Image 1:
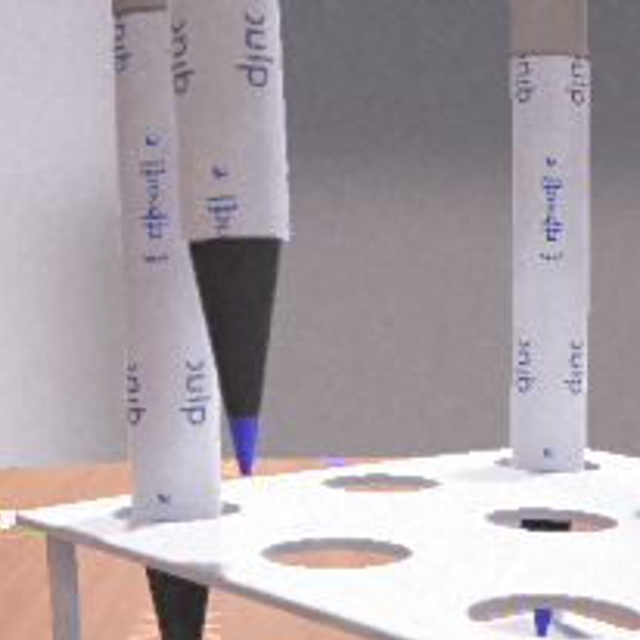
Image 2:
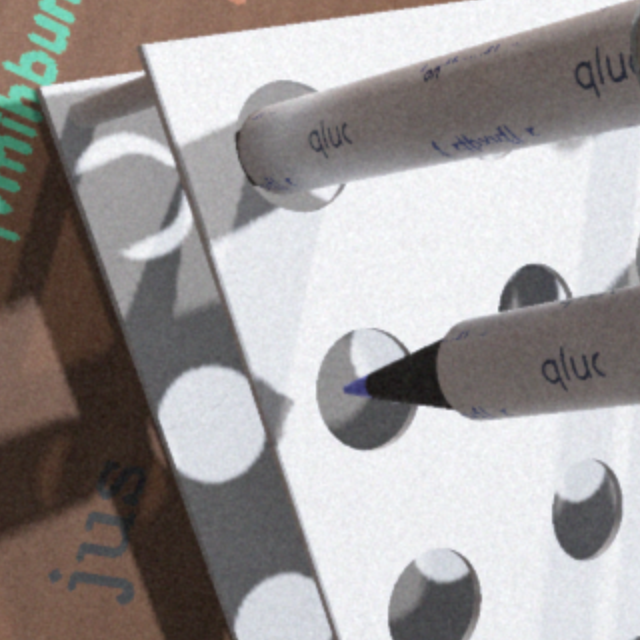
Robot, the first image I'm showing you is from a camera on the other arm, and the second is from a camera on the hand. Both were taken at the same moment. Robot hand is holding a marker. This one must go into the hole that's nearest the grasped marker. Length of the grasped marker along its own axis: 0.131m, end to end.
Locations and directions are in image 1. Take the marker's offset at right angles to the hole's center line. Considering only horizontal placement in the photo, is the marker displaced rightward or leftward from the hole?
It's displaced leftward.
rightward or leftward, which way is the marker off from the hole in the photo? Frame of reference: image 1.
leftward
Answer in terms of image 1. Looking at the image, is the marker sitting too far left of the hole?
Yes
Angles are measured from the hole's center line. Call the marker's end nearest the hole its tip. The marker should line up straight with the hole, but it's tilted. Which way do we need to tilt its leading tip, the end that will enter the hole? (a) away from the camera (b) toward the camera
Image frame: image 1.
a
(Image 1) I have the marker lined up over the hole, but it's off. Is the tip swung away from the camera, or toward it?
Toward the camera.
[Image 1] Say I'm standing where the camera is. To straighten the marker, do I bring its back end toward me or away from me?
Toward
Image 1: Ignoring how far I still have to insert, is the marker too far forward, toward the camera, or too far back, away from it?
It's too far forward.
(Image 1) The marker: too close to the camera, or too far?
Too close
